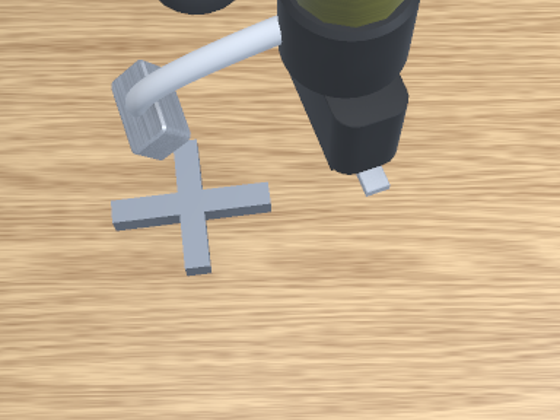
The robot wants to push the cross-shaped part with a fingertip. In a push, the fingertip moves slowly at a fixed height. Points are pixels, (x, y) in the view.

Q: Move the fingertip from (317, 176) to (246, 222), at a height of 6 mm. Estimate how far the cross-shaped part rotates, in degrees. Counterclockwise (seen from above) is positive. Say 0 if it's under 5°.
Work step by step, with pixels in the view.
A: In the view, it goes mostly left.
The center of mass is at (191, 206).
The push's line passes below the center of mass.
Pushing left, below the center of mass, turns it clockwise.
Answer: -12
